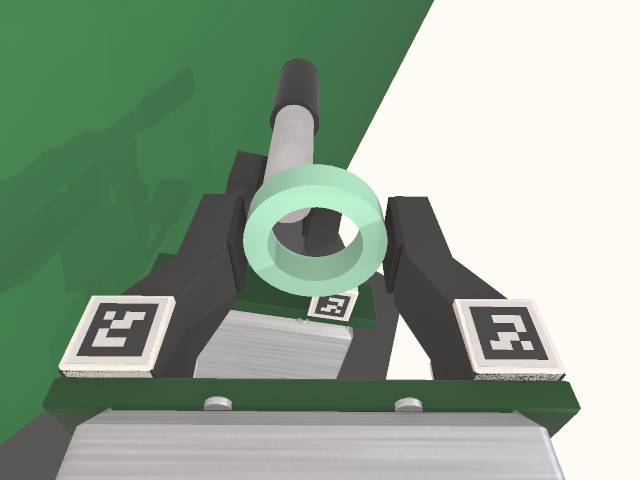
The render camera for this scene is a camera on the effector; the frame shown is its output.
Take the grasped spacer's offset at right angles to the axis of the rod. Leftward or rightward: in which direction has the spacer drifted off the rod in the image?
Rightward
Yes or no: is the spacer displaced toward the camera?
No
